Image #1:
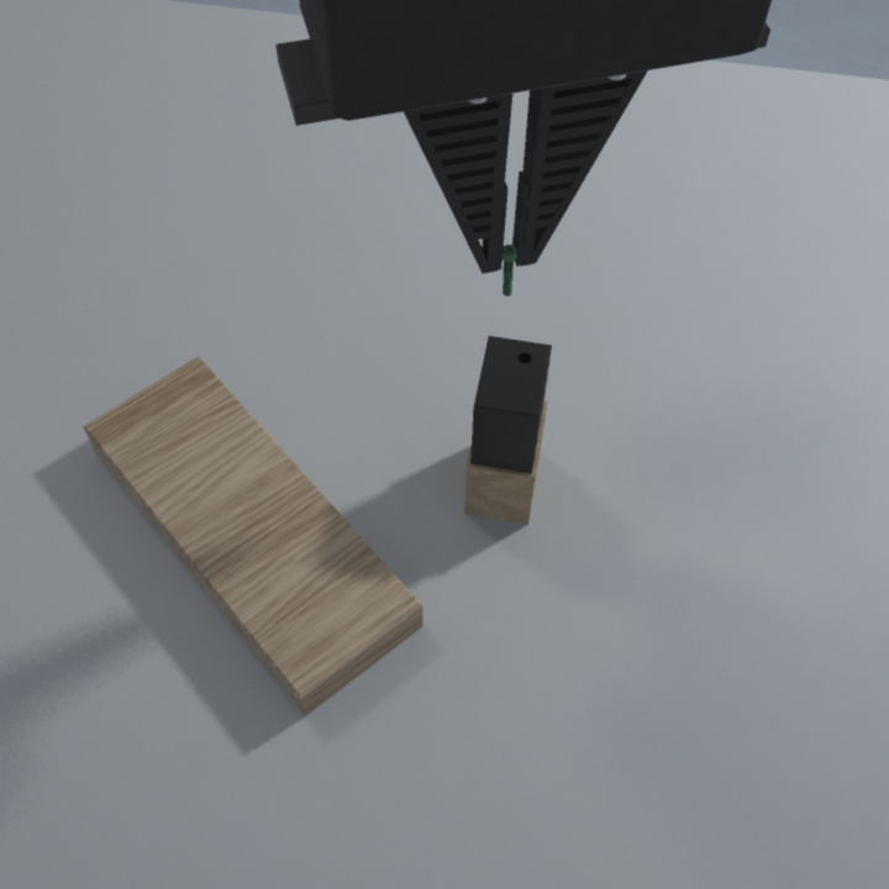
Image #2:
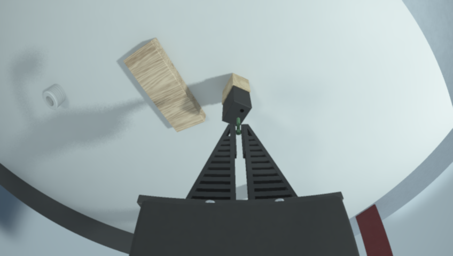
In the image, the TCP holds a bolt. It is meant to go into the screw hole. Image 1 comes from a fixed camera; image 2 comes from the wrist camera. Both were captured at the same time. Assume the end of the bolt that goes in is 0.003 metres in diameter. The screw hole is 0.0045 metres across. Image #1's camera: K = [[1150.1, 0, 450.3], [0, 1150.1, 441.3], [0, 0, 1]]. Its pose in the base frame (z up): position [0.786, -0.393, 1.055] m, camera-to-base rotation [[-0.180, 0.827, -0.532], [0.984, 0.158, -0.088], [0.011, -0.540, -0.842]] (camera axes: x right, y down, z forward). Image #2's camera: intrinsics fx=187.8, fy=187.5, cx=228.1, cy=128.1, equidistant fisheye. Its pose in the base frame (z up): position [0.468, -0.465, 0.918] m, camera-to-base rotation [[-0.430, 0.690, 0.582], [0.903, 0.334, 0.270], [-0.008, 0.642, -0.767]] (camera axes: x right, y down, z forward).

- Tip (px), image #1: (507, 292)
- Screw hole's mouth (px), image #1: (524, 358)
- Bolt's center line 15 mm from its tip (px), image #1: (508, 260)
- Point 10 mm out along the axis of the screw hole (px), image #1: (526, 339)
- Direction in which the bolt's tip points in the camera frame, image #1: [0.02, 0.53, 0.85]
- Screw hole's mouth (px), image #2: (241, 110)
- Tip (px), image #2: (238, 118)
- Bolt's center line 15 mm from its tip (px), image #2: (238, 129)
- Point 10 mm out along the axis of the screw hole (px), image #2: (242, 116)
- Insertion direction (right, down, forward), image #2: [0.01, -0.64, 0.77]
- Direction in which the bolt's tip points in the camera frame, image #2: [0.04, -0.65, 0.76]
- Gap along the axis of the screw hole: 24.6 mm
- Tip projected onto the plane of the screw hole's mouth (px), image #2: (237, 104)
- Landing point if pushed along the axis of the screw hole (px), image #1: (503, 341)
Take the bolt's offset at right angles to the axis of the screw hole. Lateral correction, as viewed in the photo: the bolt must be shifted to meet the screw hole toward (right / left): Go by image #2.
Right
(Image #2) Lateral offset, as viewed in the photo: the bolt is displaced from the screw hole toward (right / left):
Left
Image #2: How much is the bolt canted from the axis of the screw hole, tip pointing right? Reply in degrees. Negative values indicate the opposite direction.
1.7
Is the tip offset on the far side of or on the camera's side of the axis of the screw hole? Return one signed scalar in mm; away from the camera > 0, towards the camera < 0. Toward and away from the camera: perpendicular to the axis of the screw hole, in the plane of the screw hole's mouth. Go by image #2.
-8.4
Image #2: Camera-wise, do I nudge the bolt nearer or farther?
farther
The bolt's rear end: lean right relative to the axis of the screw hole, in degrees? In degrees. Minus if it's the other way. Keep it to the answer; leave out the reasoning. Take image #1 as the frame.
-1.4
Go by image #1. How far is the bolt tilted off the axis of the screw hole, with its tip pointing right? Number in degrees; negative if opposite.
1.4
